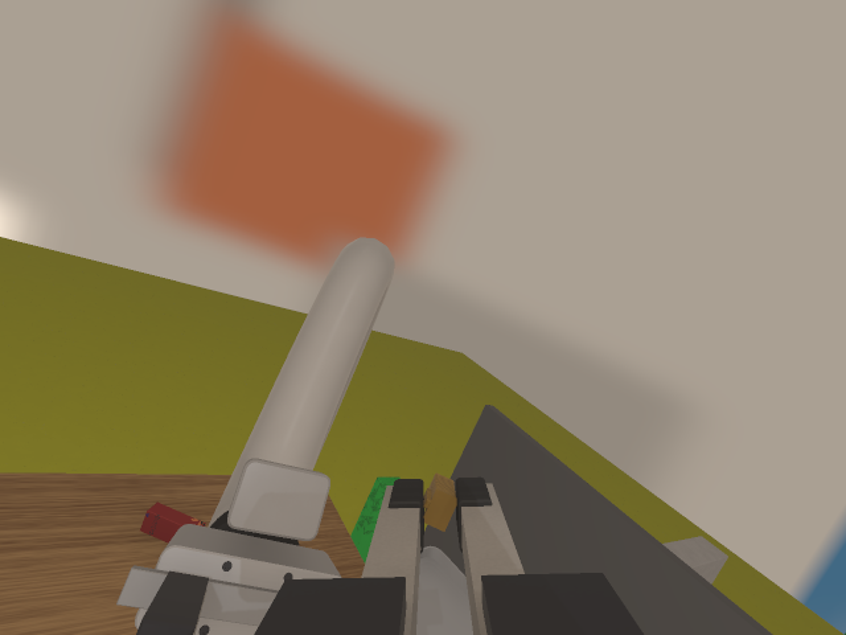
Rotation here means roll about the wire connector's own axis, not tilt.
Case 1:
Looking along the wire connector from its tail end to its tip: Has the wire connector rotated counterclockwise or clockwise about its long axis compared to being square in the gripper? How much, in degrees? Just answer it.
Clockwise, 26°
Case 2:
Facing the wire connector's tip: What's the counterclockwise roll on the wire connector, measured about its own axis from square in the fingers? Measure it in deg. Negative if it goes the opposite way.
26
